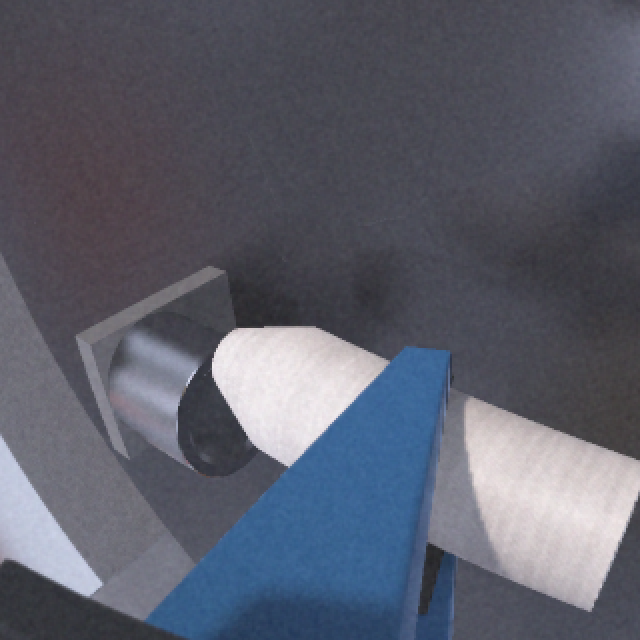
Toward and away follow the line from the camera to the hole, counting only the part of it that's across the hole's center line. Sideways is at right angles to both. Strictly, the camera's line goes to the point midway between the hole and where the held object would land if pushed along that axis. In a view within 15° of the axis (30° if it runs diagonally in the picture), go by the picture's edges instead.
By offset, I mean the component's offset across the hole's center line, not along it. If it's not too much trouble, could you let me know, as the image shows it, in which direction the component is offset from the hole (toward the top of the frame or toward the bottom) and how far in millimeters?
Toward the top of the frame, 14 mm
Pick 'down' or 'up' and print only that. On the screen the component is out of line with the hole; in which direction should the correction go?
down
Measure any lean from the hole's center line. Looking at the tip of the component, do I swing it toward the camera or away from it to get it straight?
Away
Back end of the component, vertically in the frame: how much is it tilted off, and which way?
5°, down
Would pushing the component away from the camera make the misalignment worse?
No
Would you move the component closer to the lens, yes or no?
No
